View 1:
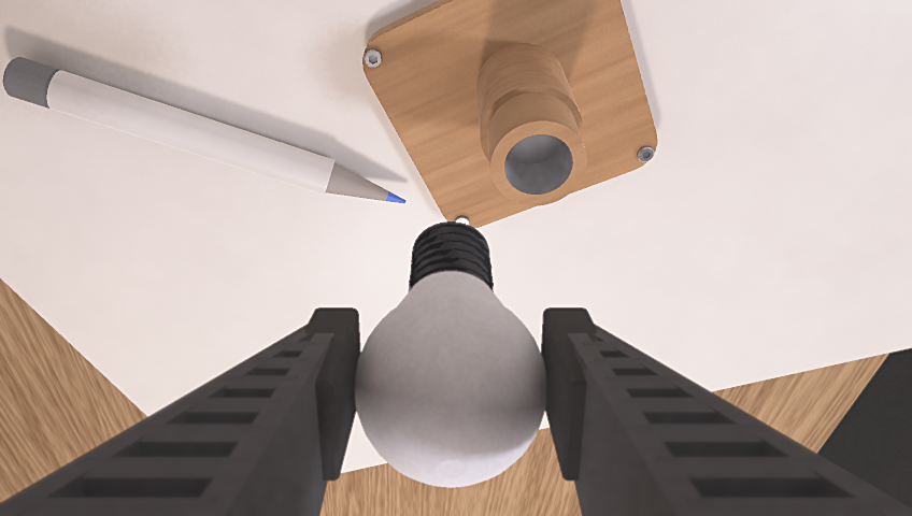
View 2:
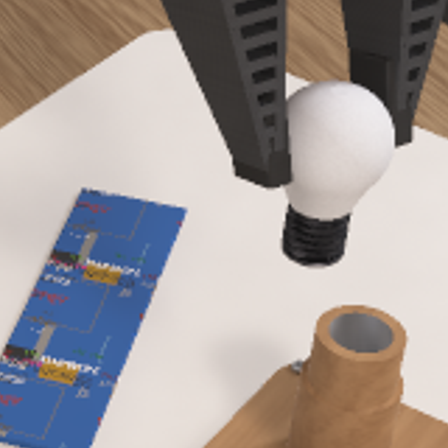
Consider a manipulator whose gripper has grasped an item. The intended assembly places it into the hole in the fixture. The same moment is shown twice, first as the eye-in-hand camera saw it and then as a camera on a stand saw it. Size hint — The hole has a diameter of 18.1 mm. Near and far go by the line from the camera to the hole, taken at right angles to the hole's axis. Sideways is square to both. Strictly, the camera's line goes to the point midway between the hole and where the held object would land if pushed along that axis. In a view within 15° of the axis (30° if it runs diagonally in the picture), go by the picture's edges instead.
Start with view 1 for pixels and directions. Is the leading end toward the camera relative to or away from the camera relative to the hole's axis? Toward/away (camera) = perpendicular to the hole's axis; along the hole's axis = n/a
toward

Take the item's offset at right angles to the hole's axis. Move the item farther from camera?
Yes

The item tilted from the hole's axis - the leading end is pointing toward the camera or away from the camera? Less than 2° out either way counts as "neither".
neither
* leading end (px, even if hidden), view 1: (450, 251)
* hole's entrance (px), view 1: (538, 165)
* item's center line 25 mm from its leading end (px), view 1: (450, 335)
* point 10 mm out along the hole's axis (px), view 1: (543, 185)
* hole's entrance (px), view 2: (361, 332)
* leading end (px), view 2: (312, 250)
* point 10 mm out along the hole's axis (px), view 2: (366, 306)
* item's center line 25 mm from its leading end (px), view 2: (324, 176)
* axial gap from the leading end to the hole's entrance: 3.85 cm
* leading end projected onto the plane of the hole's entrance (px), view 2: (293, 355)
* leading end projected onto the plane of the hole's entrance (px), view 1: (450, 163)
